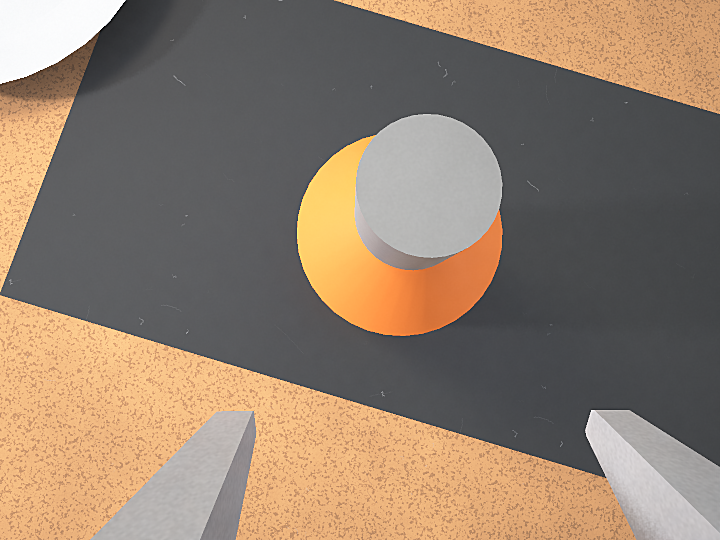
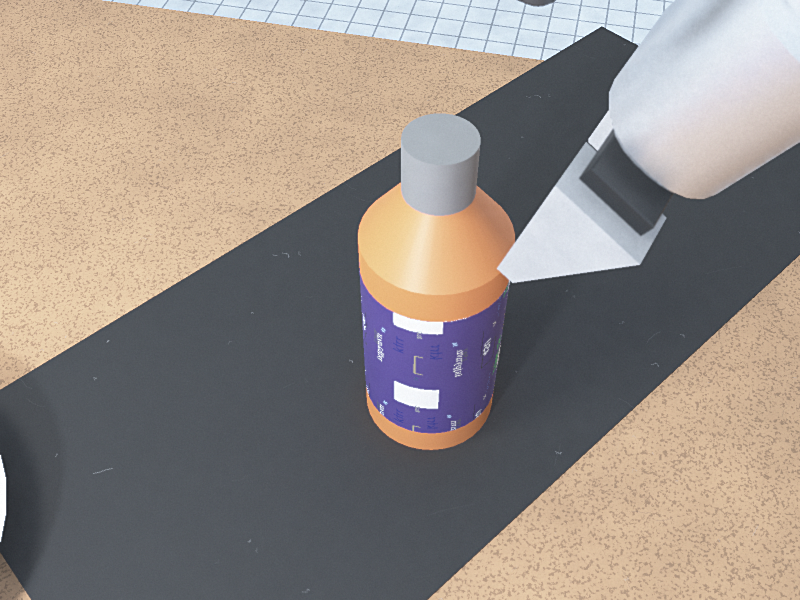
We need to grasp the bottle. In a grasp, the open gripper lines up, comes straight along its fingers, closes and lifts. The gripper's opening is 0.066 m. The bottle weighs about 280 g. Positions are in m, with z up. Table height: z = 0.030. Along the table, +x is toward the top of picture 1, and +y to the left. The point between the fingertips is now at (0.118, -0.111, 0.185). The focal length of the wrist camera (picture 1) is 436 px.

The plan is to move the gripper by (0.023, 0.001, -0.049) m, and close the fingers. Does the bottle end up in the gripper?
No.

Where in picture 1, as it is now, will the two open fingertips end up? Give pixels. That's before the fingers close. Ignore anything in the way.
(288, 307) and (497, 308)

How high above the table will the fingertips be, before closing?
0.106 m
